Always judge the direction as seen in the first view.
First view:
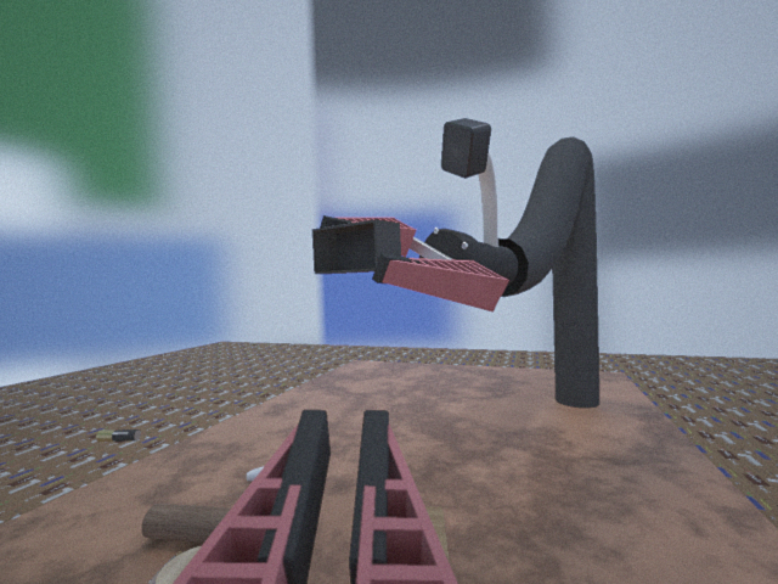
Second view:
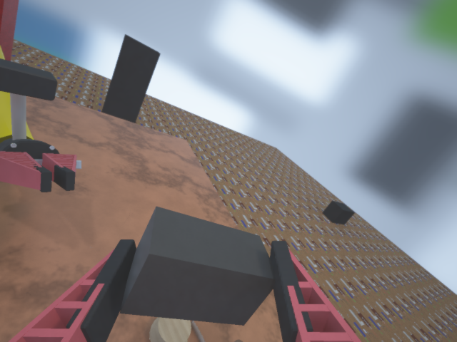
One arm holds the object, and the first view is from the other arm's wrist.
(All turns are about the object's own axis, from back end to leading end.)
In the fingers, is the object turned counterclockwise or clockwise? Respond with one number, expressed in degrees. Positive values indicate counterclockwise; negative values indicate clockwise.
+28

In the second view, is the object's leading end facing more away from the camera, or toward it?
Away
